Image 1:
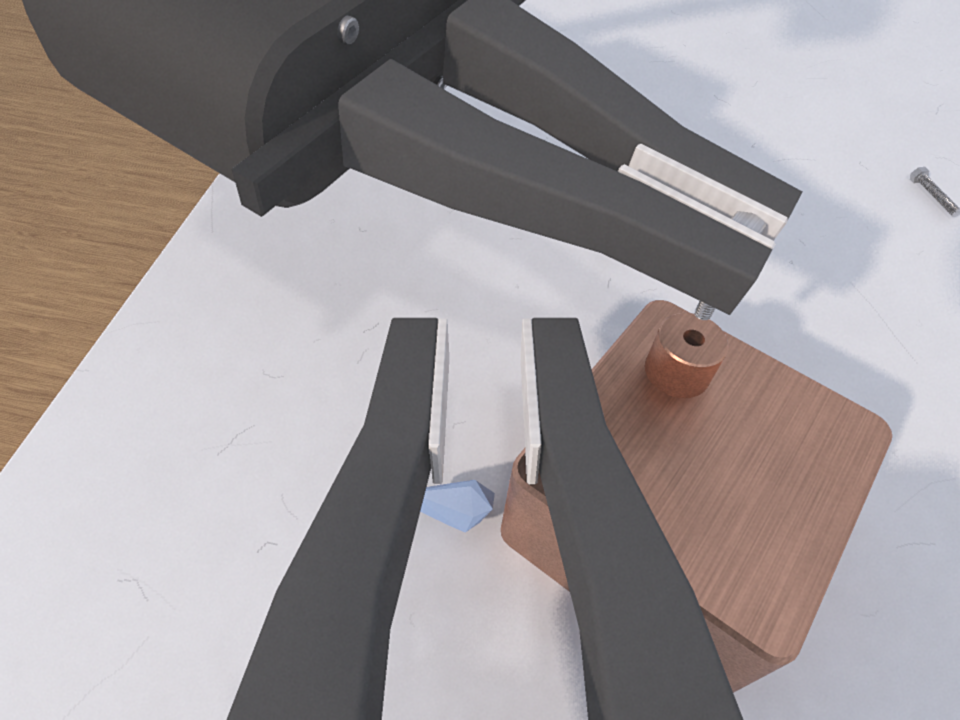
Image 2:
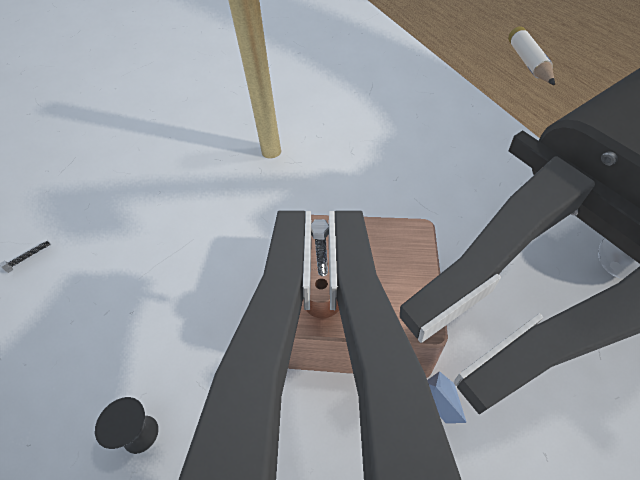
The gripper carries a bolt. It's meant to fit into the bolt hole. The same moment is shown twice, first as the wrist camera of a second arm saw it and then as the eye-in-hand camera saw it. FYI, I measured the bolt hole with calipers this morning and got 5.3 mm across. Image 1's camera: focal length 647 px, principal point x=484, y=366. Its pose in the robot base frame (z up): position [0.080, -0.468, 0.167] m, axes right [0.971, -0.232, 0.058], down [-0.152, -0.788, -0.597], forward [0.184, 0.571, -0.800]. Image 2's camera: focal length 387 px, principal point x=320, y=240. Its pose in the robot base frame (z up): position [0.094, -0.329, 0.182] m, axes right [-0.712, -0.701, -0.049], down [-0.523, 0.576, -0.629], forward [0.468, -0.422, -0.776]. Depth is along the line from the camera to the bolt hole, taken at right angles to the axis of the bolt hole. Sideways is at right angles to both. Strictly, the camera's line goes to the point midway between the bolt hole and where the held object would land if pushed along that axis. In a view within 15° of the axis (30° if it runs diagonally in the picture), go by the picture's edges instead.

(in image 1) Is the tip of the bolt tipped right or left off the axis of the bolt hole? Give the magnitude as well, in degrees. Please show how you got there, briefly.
Tip at x=702, y=314
20 mm back along its center line: x=734, y=249
If it were straight, that would be at x=734, y=249
The difference has a component of 0.0 px right
At about 5.1 px/mm, that's 0.0 / 5.1 = 0.0 mm
Its top leans asin(0.0 / 20) = 0° that way
Final answer: 0°
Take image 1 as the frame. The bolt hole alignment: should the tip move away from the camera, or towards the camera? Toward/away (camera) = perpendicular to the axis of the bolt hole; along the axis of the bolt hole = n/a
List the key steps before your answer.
Image 1: tip at x=702, y=314, bolt hole at x=694, y=337
Image 2: tip at x=322, y=272, bolt hole at x=321, y=283
Let g be the gap along the axis, d the offset away from image 1's camera, and s the offset to the right in image 1
s ≈ -0.6 mm
In image 1 it looks 5.6 mm out along the axis: 0.7 g + 0.72 d = 5.6
In image 2 it looks 1.0 mm across the axis (right is positive): -1.0 d + 0.03 s = 1.0
Solving: g = 9.0 mm, d = -1.0 mm
Final answer: away
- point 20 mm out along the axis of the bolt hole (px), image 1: x=723, y=279
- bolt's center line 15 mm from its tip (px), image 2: x=321, y=248
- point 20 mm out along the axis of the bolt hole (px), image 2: x=318, y=254
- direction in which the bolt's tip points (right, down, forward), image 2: [0.05, 0.63, 0.78]
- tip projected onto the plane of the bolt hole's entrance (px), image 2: x=323, y=285
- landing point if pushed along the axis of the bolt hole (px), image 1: x=690, y=339
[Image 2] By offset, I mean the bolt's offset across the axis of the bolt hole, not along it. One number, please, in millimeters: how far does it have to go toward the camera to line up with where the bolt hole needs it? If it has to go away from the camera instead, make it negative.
-0.6 mm
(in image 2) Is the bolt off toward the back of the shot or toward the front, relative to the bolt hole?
Toward the front
